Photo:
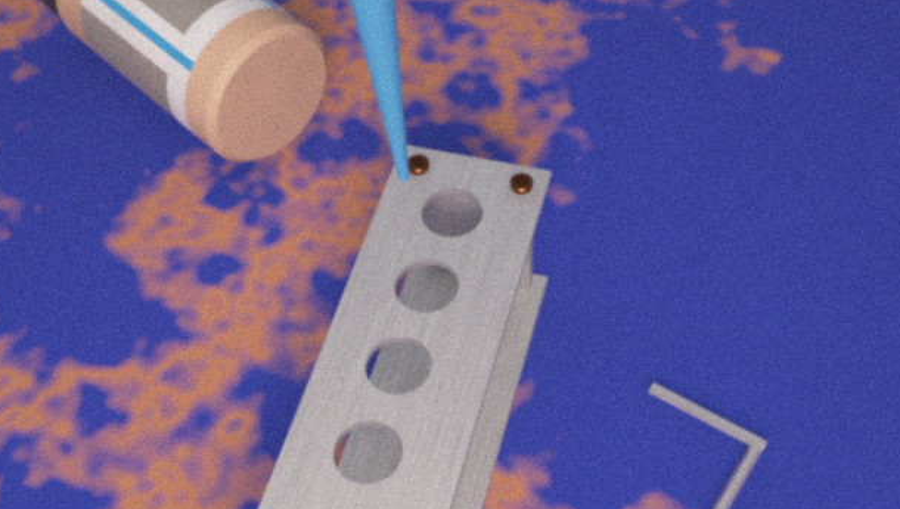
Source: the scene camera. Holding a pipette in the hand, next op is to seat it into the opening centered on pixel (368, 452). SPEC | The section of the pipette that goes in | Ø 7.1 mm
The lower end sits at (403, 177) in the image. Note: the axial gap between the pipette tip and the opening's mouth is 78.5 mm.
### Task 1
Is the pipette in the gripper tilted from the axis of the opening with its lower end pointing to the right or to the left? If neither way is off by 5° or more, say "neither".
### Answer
neither
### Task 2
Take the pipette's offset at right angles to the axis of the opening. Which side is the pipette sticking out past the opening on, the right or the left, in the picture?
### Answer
right
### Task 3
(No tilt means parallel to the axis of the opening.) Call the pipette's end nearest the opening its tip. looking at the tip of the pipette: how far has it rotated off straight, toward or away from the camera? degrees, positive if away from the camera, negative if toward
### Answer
-9°
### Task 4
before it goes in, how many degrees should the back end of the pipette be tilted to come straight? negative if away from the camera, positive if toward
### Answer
+9°
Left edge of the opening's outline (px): (333, 459)
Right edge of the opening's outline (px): (402, 445)
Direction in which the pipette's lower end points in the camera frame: [0.10, 0.65, 0.75]
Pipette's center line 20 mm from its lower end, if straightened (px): (389, 68)
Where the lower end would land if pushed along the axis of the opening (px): (439, 441)
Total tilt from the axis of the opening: 9°
